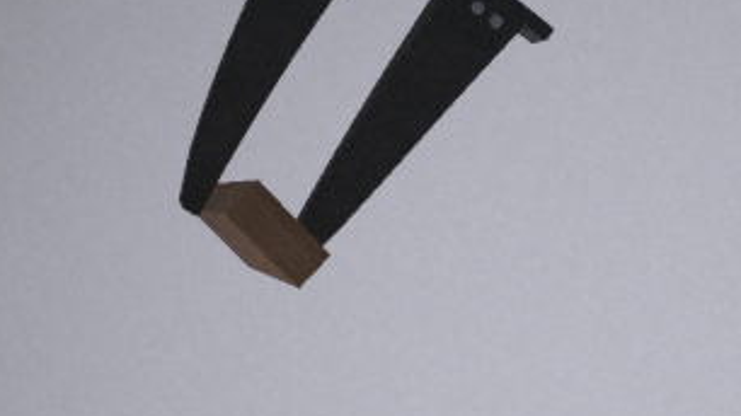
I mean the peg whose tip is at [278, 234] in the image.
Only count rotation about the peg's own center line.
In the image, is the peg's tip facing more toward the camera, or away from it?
toward
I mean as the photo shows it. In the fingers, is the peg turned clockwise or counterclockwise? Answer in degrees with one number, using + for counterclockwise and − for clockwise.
-16
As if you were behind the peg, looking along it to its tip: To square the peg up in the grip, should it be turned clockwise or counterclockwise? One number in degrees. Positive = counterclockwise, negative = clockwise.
-16
